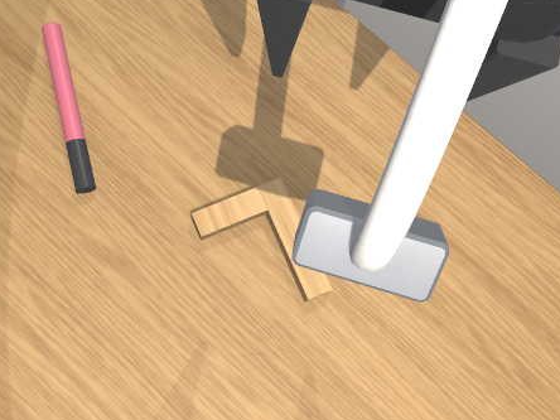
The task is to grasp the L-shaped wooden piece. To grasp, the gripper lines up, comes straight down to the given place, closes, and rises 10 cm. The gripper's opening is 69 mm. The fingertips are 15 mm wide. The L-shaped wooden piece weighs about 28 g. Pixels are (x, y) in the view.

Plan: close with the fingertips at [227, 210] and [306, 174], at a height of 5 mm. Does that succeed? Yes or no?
No
